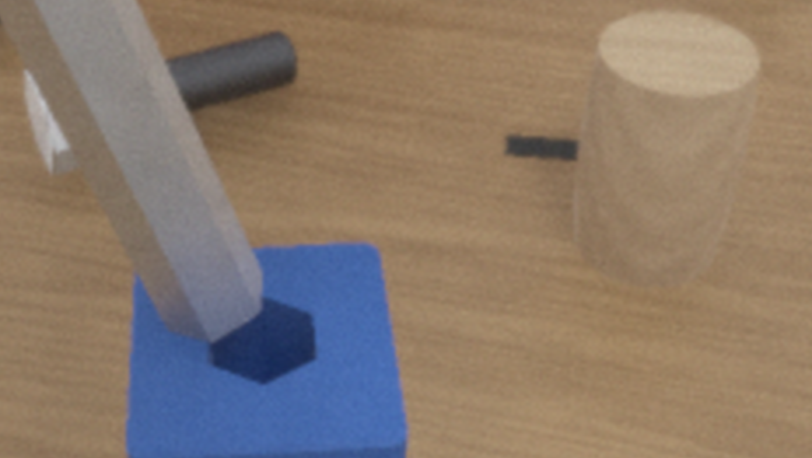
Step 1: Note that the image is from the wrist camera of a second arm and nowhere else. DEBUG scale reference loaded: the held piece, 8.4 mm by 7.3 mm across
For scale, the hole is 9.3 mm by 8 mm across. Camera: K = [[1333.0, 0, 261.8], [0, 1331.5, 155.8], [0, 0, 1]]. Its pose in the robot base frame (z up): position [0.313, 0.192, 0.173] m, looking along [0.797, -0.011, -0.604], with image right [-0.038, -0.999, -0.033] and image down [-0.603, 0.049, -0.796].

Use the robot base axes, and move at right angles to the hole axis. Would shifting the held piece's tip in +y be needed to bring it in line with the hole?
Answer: No
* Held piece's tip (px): (218, 307)
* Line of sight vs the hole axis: 44°
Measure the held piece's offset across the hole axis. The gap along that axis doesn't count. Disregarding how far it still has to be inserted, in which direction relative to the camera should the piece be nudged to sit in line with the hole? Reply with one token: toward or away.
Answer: toward
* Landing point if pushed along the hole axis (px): (219, 317)
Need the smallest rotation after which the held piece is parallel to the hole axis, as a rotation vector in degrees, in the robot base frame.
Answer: [17, -2, 0]
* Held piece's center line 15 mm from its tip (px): (144, 159)
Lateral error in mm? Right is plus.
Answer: -3.1 mm
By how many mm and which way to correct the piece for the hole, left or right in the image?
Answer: 3.1 mm right
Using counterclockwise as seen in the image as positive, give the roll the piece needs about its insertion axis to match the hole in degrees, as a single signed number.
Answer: 6
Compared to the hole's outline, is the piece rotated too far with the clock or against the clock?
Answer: with
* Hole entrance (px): (261, 338)
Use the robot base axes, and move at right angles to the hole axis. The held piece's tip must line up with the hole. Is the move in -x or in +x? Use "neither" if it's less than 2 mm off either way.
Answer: -x
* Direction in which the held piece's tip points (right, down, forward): [0.33, 0.75, 0.57]
